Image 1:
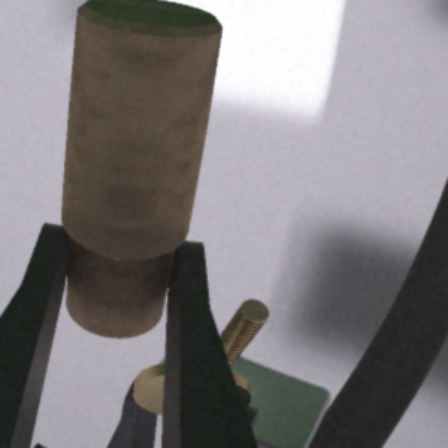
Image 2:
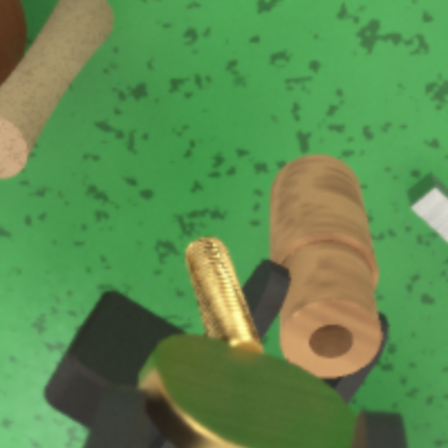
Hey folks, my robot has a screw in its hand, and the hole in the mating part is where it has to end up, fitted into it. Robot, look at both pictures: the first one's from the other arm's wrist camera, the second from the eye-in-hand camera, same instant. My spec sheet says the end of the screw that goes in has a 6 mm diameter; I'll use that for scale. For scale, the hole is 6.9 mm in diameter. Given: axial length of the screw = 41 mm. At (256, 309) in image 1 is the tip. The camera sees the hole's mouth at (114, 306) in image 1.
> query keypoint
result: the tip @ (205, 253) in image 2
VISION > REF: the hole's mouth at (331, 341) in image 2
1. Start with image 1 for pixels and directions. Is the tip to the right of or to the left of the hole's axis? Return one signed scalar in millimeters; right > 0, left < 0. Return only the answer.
24.3
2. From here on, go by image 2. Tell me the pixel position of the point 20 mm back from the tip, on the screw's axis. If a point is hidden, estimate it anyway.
(234, 343)
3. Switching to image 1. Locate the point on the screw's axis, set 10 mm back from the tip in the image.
(234, 339)
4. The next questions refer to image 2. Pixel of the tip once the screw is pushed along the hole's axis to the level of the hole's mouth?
(208, 233)
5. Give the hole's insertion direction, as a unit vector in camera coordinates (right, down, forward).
[0.00, -0.30, 0.95]
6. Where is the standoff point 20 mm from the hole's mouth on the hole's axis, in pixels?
(340, 429)
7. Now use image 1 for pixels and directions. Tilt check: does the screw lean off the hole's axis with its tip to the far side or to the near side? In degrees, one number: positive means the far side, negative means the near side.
-3
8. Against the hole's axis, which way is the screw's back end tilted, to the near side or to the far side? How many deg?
3 degrees to the far side
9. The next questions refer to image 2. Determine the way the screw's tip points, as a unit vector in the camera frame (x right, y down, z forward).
[-0.23, -0.32, 0.92]
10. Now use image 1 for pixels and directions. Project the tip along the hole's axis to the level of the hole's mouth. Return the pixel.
(262, 288)
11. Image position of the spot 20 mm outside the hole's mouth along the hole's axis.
(105, 378)
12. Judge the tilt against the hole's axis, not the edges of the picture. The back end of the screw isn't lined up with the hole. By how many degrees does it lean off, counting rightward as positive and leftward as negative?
-13°
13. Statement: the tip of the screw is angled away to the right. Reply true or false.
true
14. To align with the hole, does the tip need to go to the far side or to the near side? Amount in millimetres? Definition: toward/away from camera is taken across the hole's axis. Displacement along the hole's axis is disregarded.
12.5 mm to the near side
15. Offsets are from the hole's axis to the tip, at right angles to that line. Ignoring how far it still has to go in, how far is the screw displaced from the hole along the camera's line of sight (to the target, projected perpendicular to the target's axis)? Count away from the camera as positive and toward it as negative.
+12.5 mm
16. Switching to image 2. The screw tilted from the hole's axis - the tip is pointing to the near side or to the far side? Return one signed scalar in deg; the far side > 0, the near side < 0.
-1
